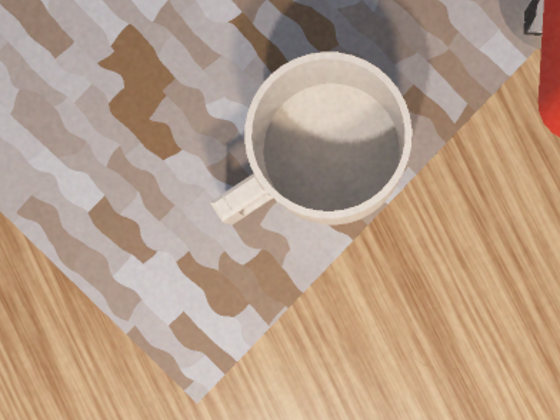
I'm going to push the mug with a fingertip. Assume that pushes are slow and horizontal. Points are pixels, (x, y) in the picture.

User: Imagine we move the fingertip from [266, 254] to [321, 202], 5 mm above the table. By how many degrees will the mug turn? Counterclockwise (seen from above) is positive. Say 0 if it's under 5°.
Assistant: 15
